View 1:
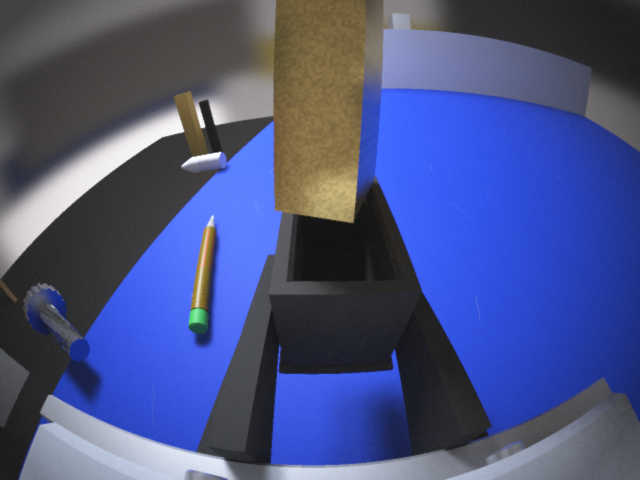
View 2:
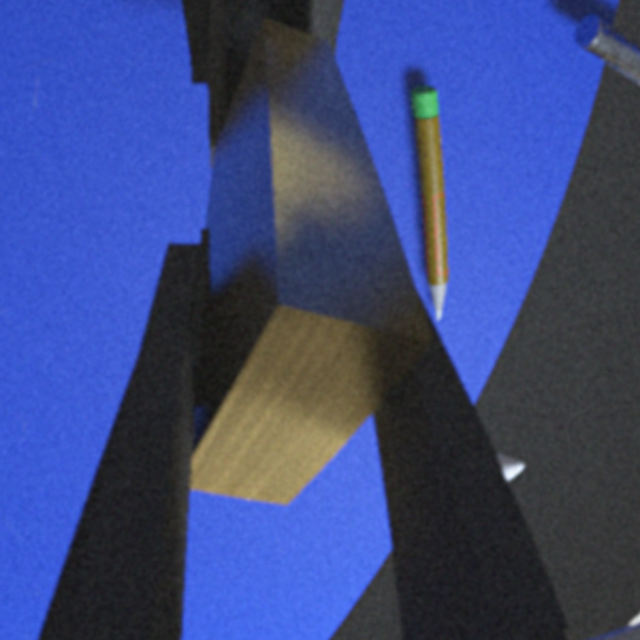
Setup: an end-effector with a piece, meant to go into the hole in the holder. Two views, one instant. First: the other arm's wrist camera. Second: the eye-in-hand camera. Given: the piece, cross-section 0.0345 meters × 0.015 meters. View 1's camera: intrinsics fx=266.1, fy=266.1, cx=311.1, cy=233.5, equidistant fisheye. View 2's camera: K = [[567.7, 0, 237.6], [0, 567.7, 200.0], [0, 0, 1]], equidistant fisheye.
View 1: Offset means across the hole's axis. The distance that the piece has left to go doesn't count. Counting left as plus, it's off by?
1.0 mm
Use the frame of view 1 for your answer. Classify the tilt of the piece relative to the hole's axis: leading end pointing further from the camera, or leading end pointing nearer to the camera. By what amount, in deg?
Nearer, 12°
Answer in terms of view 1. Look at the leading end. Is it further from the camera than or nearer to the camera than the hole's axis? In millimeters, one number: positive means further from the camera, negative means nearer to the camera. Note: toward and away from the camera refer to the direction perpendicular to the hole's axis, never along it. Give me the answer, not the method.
+4.5
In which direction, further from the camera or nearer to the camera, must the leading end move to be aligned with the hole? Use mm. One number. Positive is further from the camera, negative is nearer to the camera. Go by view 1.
-4.5
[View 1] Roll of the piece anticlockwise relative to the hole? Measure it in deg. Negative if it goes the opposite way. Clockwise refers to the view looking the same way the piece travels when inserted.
-19
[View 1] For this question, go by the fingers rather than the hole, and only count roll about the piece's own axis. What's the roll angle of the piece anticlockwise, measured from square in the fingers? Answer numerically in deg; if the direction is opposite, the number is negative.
-19
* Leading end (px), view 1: (335, 190)
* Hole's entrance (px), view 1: (338, 215)
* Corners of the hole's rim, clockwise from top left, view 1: (300, 179), (365, 179), (397, 276), (292, 277)
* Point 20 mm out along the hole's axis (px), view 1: (342, 131)
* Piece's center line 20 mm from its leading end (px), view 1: (339, 105)
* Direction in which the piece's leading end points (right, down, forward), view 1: [-0.03, 0.89, 0.45]
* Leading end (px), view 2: (269, 97)
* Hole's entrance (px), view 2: (266, 74)
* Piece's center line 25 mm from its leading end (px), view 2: (272, 149)
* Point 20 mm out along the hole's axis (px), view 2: (272, 91)
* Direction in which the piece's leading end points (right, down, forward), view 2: [0.03, -0.55, 0.83]
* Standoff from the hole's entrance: 4.2 mm
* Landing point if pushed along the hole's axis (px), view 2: (267, 93)
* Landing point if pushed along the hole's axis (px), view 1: (334, 205)
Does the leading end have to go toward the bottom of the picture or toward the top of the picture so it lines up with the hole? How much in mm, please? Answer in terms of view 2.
Up, 4.6 mm
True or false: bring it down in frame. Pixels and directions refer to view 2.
False
